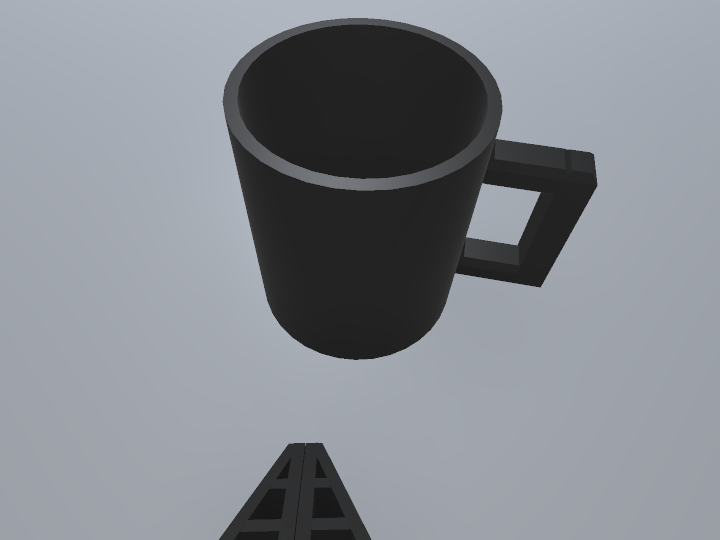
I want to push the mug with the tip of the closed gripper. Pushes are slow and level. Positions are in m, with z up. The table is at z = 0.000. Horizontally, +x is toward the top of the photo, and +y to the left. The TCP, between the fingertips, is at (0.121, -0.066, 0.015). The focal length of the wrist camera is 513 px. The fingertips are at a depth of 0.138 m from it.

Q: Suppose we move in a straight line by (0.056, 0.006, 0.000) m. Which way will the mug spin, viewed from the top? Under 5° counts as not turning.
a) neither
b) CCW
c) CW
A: c

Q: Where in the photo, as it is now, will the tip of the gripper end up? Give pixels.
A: (299, 288)
